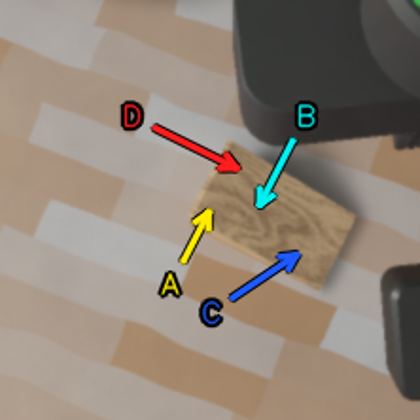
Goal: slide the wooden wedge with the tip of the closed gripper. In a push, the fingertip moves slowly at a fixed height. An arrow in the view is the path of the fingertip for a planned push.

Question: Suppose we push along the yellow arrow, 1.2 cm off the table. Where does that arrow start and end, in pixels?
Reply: From (183, 261) to (208, 212)

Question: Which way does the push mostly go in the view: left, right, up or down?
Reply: up

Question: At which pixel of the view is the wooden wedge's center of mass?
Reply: (256, 209)

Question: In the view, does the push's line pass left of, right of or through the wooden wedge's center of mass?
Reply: Left of it

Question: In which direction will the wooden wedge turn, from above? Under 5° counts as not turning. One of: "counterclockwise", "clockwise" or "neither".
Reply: clockwise
